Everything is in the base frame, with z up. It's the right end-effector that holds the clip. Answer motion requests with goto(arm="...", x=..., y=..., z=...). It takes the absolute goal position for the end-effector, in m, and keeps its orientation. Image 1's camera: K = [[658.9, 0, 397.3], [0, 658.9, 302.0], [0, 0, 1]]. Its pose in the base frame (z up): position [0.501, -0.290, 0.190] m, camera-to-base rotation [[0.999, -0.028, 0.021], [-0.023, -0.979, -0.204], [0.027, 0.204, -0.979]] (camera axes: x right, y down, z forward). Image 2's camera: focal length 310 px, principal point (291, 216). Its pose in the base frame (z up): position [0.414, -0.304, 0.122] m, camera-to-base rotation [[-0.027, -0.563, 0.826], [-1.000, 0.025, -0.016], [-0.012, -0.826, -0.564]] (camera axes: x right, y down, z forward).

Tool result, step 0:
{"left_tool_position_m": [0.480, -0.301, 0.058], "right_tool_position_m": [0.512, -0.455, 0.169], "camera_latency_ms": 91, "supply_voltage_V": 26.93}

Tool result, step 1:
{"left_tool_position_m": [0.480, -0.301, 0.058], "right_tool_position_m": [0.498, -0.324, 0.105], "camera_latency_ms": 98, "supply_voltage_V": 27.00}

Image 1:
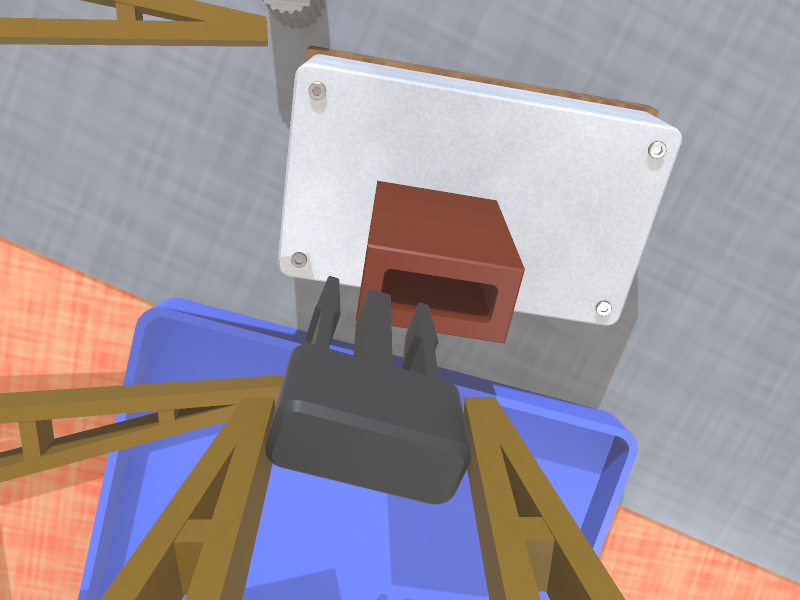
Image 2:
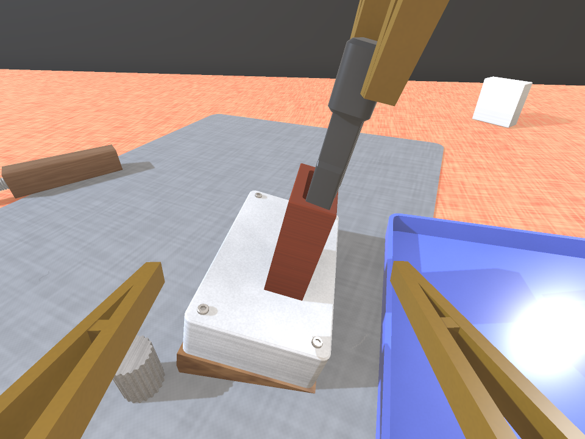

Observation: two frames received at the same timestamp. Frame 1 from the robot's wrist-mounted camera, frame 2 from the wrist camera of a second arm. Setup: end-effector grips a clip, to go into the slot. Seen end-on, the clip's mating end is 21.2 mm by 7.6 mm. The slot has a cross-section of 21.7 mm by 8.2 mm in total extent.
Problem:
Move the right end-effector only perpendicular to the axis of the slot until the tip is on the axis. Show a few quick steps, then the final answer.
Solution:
Now at [0.498, -0.324, 0.105]
Move by [0.012, 0.000, 0.001]
x: 0.498 + 0.012 = 0.510
y: -0.324 + 0.000 = -0.324
z: 0.105 + 0.001 = 0.106
Final answer: goto(arm="right", x=0.510, y=-0.324, z=0.106)
